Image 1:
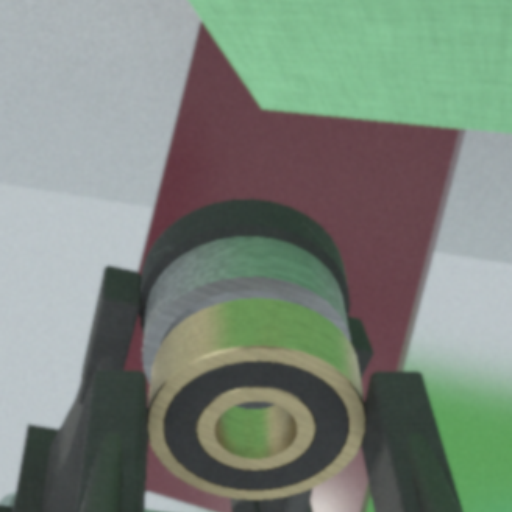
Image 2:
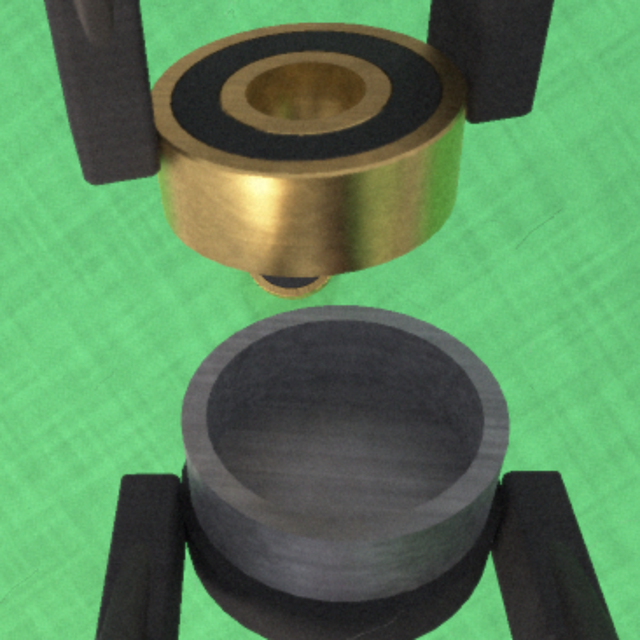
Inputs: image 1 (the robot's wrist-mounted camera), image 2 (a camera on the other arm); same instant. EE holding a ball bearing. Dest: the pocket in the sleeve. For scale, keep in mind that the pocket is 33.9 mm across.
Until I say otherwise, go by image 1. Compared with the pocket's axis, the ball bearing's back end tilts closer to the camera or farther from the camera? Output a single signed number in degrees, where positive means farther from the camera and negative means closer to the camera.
-2
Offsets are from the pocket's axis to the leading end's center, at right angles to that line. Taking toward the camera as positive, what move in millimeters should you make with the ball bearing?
-14.9 mm
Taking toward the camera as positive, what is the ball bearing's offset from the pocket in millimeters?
14.9 mm
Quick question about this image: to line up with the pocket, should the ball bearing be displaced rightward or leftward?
It should be displaced leftward.
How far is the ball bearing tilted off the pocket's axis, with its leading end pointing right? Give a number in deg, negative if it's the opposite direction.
2
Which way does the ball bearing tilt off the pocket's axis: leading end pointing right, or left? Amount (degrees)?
2° right
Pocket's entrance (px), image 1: [246, 360]
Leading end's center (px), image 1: [254, 381]
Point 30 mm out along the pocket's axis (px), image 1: [253, 482]
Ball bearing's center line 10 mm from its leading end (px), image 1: [255, 425]
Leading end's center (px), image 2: [308, 188]
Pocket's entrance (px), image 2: [344, 410]
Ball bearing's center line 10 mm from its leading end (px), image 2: [305, 100]
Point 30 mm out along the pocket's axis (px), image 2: [358, 189]
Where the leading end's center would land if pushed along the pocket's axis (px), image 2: [306, 333]
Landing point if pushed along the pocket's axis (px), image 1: [249, 299]
